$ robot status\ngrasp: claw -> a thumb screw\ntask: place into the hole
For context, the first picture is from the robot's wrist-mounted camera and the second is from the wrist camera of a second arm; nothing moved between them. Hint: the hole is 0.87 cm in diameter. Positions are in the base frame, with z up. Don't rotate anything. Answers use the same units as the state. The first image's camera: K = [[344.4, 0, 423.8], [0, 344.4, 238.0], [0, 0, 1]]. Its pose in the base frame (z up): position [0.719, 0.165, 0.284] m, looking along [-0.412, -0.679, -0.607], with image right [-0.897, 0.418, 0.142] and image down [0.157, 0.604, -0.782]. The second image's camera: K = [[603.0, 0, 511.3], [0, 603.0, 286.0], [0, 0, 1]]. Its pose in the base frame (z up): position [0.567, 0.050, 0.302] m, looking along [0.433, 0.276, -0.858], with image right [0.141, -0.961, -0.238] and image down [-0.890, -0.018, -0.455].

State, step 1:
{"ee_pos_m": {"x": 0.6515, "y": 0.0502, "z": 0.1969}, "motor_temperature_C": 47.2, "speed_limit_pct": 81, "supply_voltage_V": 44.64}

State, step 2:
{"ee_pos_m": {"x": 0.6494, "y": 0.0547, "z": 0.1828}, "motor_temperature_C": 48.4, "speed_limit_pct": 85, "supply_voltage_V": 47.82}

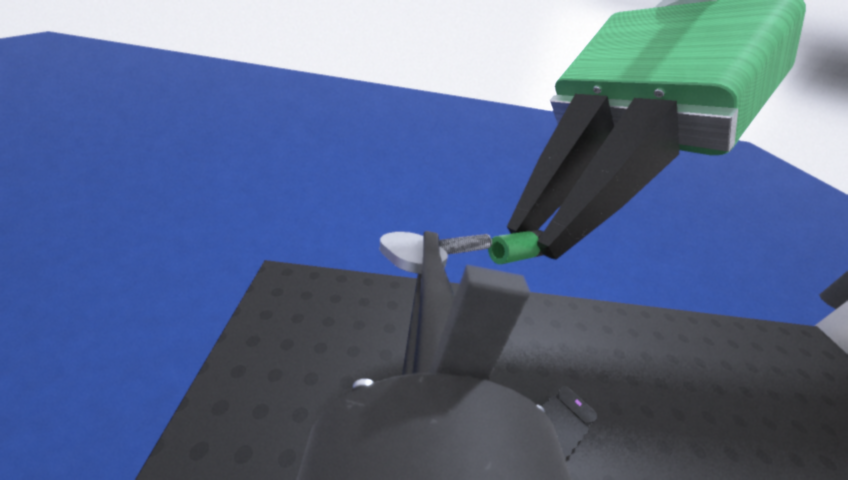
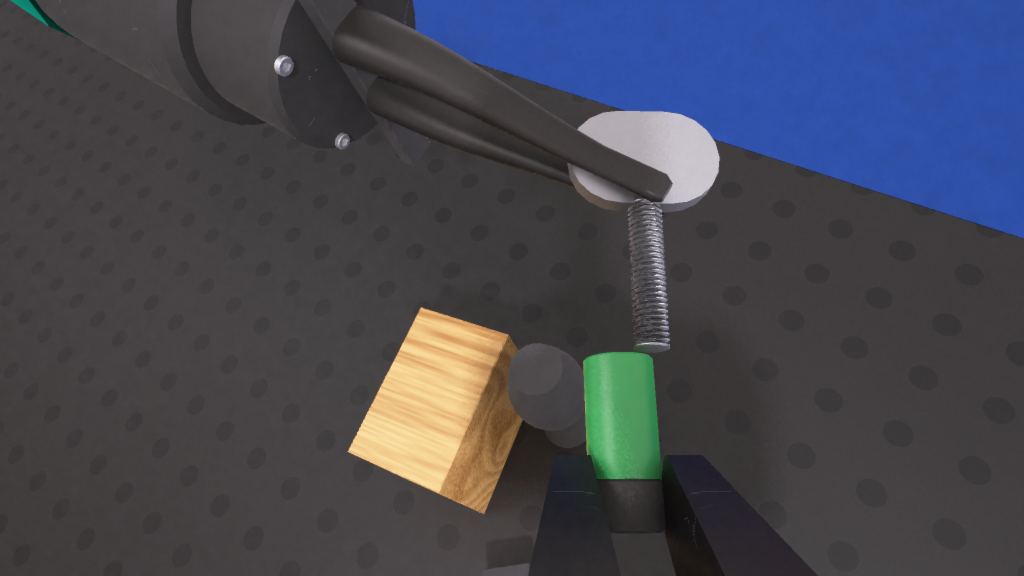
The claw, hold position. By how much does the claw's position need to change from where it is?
{"x": 0.0000, "y": 0.0000, "z": 0.0000}

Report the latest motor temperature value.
48.4 C

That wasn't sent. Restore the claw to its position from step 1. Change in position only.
{"x": 0.0021, "y": -0.0045, "z": 0.0141}
